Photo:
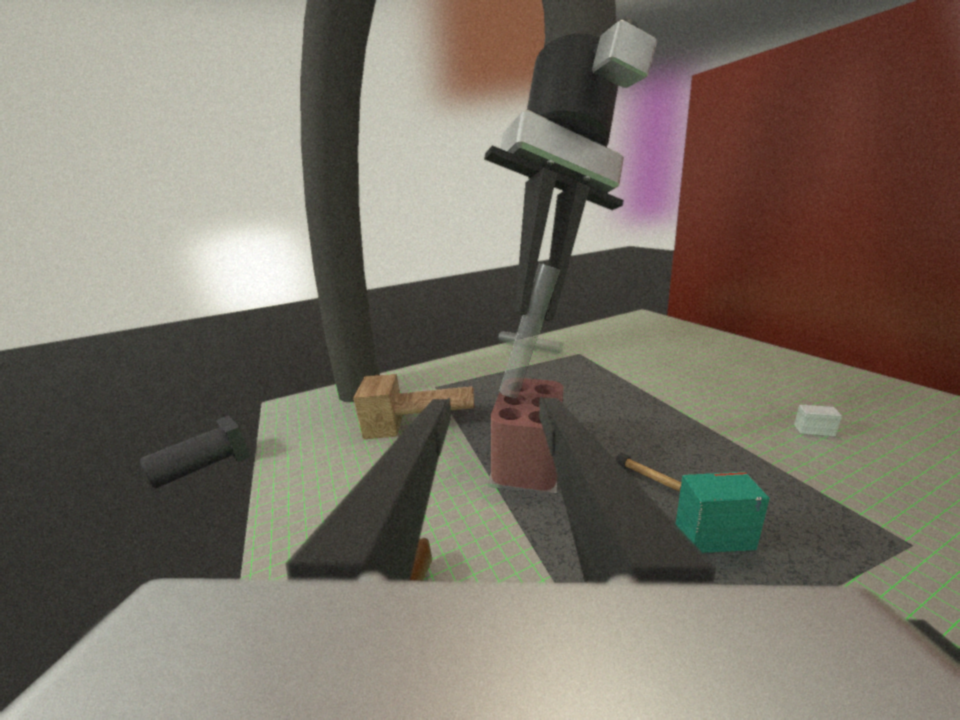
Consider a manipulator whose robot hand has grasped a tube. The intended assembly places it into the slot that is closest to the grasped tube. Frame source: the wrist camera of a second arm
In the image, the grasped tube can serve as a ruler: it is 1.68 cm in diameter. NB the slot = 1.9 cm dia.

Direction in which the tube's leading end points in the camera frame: [-0.27, 0.93, 0.24]
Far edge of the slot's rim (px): (514, 394)
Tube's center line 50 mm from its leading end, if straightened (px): (509, 338)
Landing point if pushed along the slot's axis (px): (508, 400)
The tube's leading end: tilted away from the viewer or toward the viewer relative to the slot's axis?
Toward
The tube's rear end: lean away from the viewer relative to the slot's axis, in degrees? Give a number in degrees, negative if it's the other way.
10.3
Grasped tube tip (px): (508, 394)
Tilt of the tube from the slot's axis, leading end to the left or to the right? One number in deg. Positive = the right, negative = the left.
-16.0
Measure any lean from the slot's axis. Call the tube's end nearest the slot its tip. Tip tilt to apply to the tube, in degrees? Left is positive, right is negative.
-16.0°
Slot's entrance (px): (514, 399)
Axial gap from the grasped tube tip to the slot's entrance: 6.0 mm
